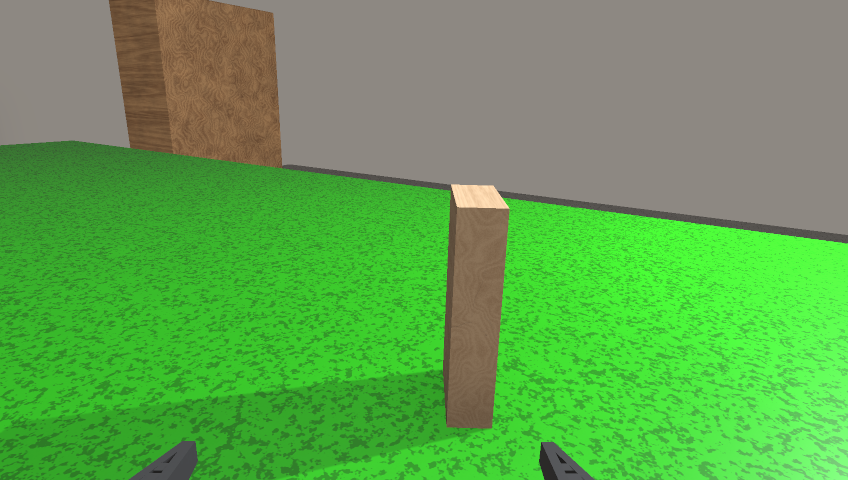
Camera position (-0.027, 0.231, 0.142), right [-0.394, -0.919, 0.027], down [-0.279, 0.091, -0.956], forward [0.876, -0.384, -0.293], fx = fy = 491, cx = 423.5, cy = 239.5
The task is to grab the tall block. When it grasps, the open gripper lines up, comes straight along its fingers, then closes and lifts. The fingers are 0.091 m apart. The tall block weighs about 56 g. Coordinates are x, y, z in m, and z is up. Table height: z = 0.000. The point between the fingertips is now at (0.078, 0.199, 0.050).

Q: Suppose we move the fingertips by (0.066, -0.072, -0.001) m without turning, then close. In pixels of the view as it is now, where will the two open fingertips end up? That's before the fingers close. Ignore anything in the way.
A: (379, 311) and (584, 314)

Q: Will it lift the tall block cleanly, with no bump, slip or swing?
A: Yes

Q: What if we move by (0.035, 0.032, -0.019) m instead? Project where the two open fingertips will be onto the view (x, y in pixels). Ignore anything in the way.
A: (92, 454) and (384, 454)

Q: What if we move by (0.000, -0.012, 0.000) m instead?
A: (245, 439) and (576, 440)

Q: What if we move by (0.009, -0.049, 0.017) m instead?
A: (364, 343) and (655, 346)

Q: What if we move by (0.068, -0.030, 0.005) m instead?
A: (278, 311) and (501, 313)

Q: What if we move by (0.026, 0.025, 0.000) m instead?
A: (104, 413) and (418, 414)

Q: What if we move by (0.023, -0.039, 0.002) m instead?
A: (325, 370) and (594, 372)
